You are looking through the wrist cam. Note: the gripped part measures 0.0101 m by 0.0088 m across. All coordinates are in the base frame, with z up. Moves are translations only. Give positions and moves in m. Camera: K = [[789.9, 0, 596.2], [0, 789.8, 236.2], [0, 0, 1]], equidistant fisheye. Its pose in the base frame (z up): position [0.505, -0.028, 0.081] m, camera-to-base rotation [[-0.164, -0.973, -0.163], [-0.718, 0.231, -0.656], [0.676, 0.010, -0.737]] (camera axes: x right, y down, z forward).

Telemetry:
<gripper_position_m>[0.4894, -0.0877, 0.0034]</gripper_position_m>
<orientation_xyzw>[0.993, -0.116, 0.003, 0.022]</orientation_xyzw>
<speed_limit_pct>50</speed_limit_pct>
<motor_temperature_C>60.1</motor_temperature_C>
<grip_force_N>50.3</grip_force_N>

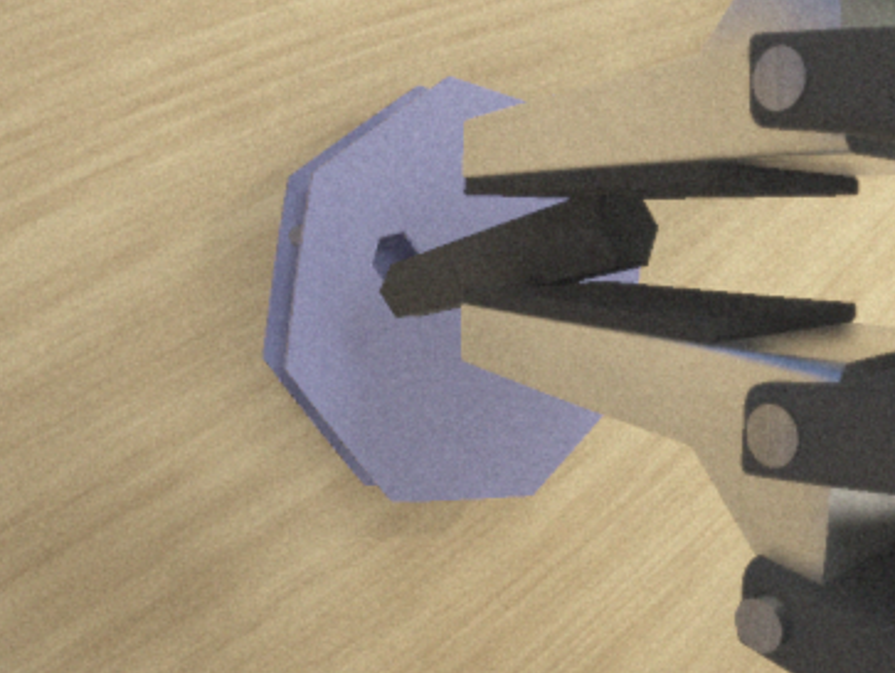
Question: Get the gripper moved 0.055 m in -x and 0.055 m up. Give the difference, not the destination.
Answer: [-0.0550, 0.0000, 0.0550]
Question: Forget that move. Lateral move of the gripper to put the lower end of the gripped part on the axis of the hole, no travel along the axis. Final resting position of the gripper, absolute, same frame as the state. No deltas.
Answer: [0.4894, -0.1045, 0.0034]
